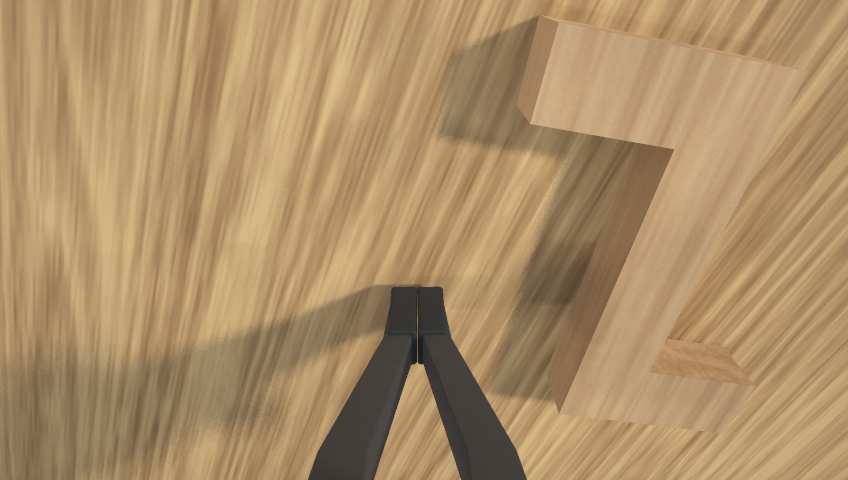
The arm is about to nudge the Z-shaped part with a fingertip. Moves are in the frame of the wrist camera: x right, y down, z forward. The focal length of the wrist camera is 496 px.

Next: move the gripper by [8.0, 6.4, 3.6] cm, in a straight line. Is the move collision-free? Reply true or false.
false

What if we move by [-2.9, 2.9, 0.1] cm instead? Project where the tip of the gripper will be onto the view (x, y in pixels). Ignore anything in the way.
[333, 387]

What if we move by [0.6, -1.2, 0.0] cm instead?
[435, 268]
